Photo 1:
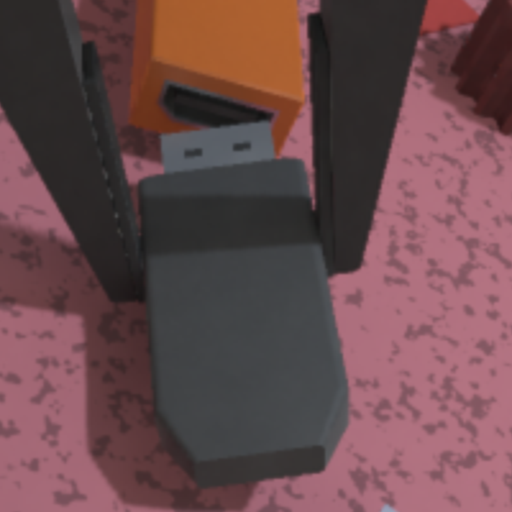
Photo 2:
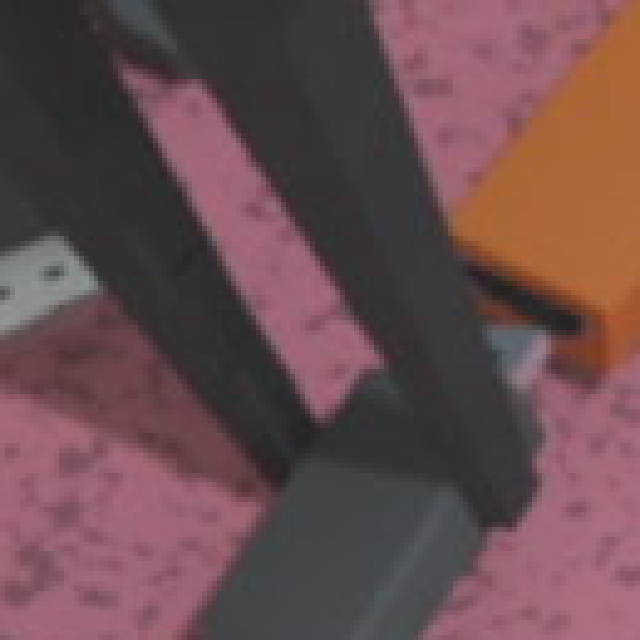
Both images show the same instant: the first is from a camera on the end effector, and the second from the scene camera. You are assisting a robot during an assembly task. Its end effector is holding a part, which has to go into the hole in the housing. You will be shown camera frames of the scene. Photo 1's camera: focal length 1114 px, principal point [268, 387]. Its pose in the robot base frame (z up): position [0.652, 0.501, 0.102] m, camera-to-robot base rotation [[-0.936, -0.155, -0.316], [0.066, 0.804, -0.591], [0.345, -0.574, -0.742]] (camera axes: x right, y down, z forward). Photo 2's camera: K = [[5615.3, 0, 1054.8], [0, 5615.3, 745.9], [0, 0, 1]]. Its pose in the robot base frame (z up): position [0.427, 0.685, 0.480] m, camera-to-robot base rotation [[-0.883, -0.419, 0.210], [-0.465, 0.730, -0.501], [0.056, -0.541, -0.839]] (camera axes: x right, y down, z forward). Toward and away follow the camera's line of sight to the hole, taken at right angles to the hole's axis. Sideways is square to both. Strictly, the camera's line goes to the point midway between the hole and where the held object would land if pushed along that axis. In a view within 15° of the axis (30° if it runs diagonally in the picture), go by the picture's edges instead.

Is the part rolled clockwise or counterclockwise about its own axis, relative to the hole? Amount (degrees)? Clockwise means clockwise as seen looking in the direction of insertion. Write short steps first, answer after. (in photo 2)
Across its tip, its midline runs from [443, 331] to [551, 343]
Matched to the hole, that would run from [436, 313] to [557, 361]
So it's rolled about 24° counterclockwise
Final answer: 24° counterclockwise
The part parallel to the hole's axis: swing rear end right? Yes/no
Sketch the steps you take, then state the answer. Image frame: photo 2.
Tip at [497, 337]
30 mm back along its center line: [359, 551]
If it were straight, that would be at [333, 538]
The difference has a component of 28.5 px right
At about 9.97 px/mm, that's 28.5 / 9.97 = 2.9 mm
Its rear end leans asin(2.9 / 30) = 6° that way, so its tip points left
Final answer: No
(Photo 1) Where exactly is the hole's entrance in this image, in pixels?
[216, 113]
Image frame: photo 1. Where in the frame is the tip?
[216, 139]
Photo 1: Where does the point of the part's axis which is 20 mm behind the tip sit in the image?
[231, 255]
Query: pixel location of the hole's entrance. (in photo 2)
[524, 303]
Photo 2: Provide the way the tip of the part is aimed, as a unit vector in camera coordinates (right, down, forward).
[0.41, -0.76, 0.51]
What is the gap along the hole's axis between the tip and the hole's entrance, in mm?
5.2
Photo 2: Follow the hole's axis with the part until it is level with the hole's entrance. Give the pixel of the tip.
[524, 303]
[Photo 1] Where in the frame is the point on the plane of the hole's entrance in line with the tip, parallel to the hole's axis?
[216, 113]
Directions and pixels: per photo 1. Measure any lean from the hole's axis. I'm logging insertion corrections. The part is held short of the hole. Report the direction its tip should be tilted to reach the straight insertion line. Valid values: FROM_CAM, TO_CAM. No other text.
FROM_CAM
